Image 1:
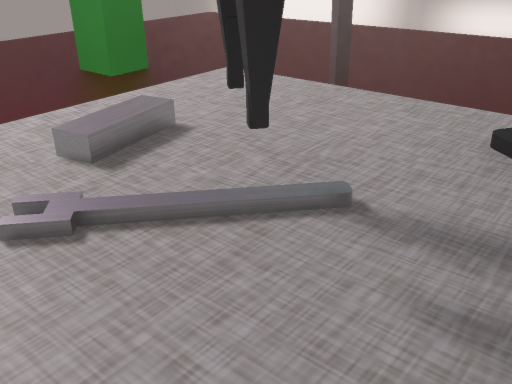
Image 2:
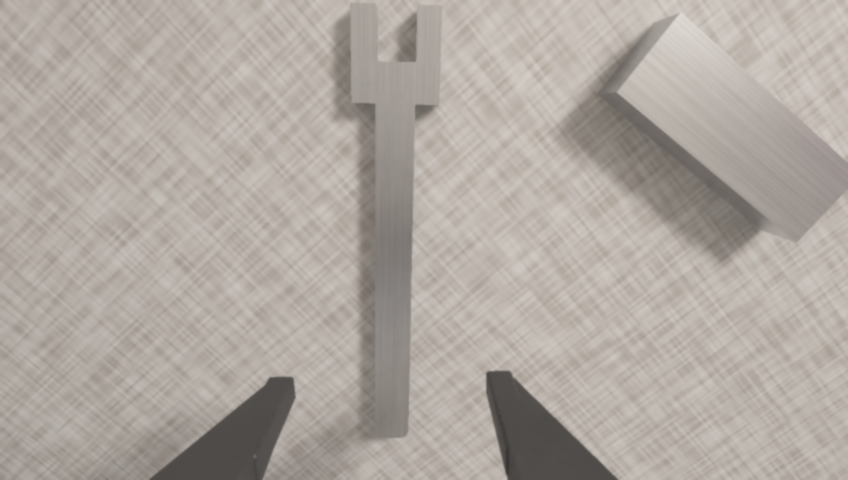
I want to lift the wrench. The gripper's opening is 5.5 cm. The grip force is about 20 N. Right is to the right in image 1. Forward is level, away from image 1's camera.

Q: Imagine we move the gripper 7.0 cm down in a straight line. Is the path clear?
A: No.
